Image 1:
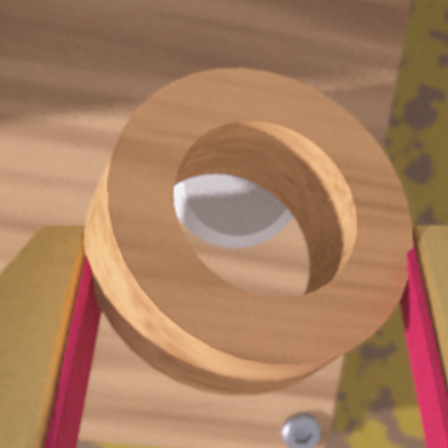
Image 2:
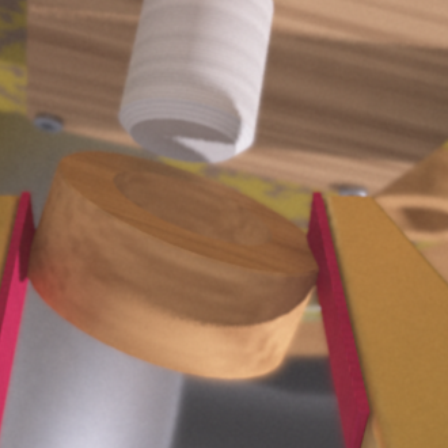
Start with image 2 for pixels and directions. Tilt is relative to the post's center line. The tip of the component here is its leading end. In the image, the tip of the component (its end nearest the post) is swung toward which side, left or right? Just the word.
right
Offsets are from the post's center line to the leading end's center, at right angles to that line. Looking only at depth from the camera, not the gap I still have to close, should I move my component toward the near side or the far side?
Toward the far side.
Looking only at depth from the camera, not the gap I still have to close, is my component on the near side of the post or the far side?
It's on the near side.
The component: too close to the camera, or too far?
Too close
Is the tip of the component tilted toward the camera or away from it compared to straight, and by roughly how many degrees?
Toward the camera, 33.6°
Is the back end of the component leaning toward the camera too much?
No
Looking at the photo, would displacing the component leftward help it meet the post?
Yes
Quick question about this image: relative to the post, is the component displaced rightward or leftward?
It's displaced rightward.
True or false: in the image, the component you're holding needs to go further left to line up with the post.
True
